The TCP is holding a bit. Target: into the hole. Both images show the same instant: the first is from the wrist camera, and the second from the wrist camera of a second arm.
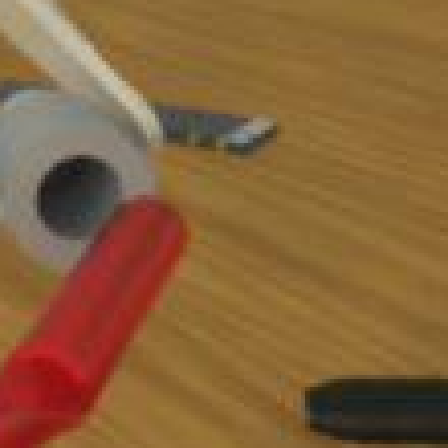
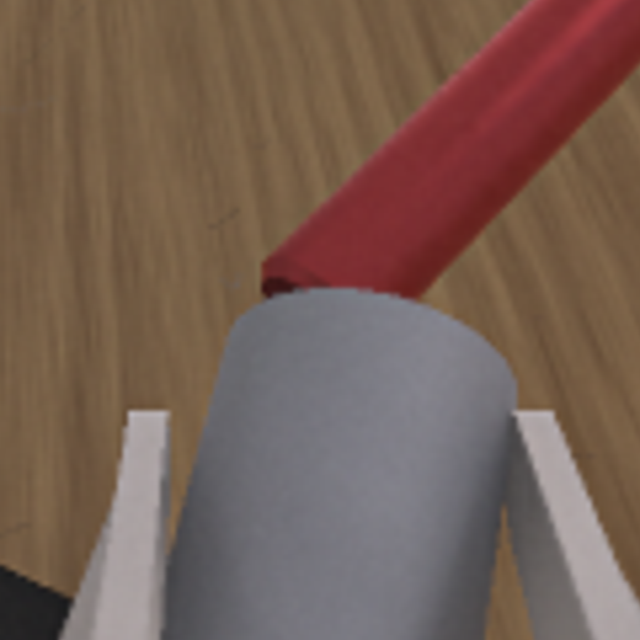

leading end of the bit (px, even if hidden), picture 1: [150, 230]
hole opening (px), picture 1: [79, 198]
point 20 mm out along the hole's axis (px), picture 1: [107, 230]
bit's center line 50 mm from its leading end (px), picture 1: [50, 381]
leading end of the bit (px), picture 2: [303, 318]
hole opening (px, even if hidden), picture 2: [369, 377]
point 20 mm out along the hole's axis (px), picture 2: [407, 188]
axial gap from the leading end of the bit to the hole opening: 9 mm
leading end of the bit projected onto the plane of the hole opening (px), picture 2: [283, 404]
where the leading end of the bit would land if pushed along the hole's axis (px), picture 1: [136, 216]
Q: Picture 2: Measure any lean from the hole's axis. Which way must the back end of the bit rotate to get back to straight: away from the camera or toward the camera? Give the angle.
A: Away from the camera, 6°
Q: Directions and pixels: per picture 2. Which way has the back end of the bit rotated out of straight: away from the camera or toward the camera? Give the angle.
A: Toward the camera, 6°
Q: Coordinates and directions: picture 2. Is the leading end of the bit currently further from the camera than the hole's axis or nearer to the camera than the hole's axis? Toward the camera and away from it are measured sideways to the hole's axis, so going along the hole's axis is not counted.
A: further
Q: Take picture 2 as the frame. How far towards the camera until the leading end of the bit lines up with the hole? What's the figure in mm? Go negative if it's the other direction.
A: 7
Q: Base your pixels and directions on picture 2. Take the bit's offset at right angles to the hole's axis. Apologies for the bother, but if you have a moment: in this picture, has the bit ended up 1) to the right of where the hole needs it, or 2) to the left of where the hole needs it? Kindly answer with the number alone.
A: 2
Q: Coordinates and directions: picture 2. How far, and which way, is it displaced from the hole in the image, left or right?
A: 6 mm left
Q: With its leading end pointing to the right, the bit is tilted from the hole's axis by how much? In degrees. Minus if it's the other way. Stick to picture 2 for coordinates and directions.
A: -29
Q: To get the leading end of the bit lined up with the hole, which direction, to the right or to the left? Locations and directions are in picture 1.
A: left
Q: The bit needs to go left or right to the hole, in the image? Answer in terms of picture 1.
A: Left
